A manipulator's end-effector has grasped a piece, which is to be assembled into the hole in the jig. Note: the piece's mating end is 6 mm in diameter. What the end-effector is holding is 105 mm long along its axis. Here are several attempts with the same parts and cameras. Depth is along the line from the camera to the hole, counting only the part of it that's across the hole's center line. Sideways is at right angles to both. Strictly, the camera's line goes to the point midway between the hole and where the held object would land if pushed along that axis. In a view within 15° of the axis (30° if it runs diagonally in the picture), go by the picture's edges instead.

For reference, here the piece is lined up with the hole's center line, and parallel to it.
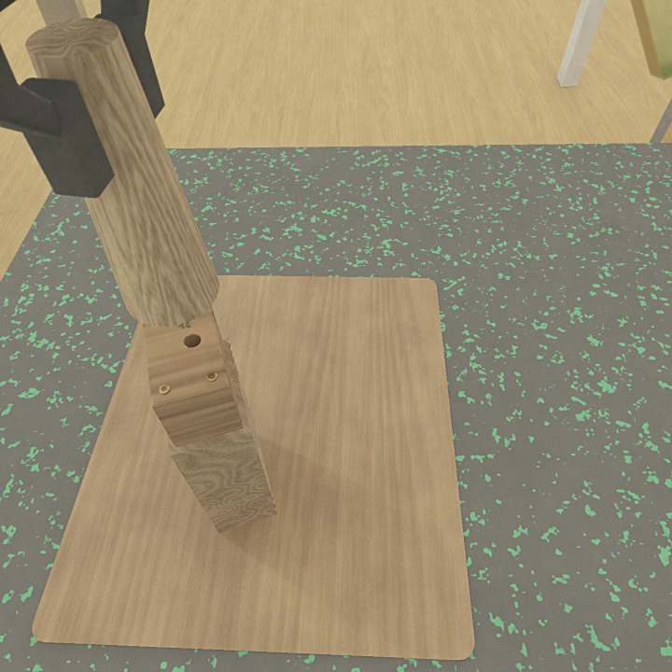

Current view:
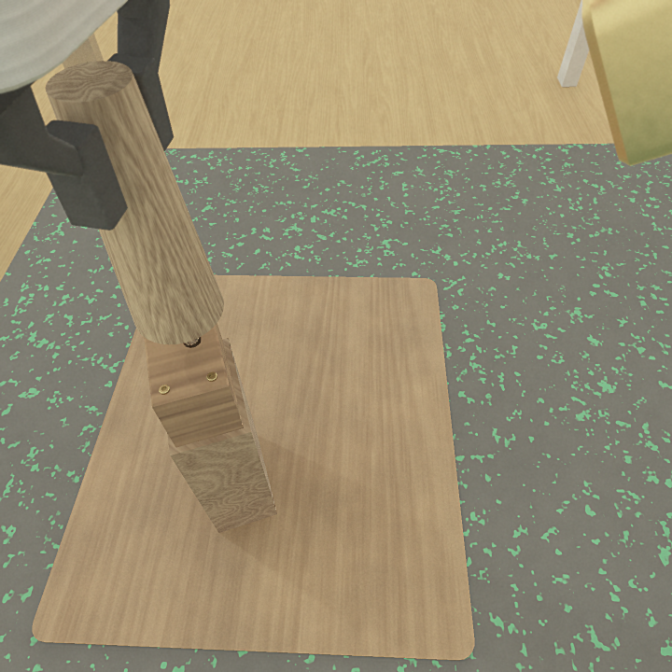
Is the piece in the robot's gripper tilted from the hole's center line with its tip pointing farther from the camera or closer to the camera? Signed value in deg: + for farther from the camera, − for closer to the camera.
0.0

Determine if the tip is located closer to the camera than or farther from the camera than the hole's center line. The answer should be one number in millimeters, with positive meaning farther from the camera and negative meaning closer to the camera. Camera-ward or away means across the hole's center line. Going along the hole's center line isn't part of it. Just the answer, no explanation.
0

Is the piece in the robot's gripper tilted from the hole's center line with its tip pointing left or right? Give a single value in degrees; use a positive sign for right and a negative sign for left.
0.0
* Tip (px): [191, 339]
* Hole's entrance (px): [192, 340]
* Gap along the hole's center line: 1 mm

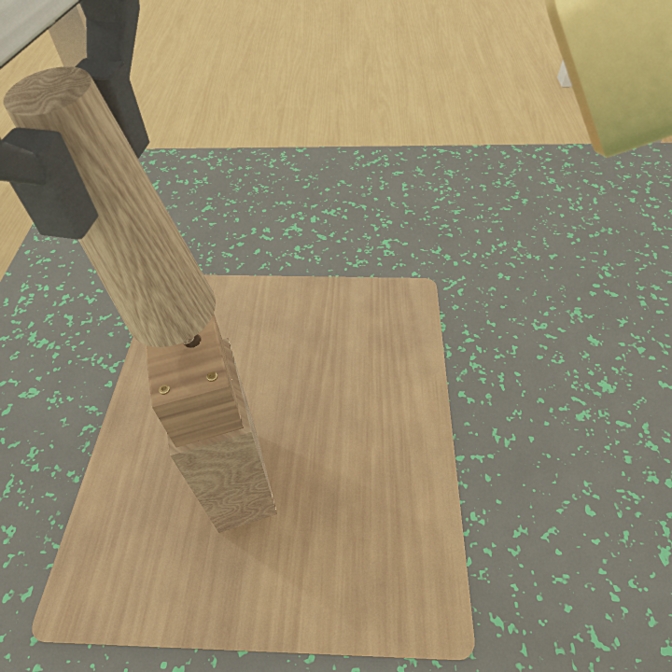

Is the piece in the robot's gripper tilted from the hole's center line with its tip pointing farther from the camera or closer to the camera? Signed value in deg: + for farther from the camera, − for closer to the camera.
1.2

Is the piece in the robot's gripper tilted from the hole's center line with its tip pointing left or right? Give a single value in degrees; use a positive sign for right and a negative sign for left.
4.6
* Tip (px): [187, 338]
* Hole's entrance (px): [192, 340]
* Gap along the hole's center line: 2 mm

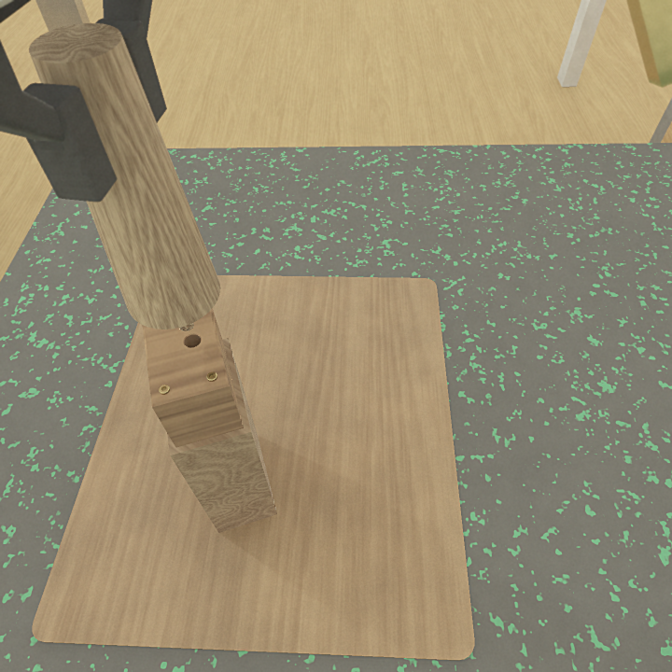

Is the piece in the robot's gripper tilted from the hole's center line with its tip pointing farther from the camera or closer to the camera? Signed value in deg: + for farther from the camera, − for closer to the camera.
-0.1

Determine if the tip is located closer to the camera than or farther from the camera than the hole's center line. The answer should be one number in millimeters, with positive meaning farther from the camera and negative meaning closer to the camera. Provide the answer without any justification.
0

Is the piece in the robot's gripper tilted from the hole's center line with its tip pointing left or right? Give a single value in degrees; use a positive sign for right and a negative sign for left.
0.0
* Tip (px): [186, 326]
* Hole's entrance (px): [192, 340]
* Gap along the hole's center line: 10 mm
